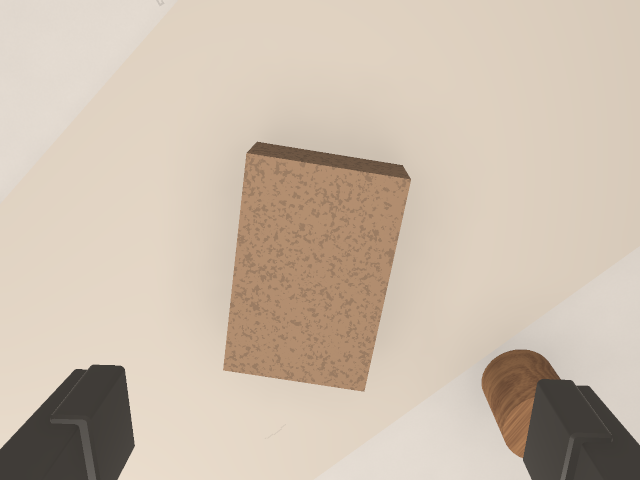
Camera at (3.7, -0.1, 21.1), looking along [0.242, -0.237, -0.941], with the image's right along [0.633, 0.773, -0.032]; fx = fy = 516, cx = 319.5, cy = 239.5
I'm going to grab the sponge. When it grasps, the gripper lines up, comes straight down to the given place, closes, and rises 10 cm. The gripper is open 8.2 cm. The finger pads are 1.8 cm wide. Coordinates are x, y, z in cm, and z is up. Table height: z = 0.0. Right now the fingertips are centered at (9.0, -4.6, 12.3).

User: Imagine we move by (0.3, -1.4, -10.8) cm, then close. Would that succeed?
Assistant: Yes
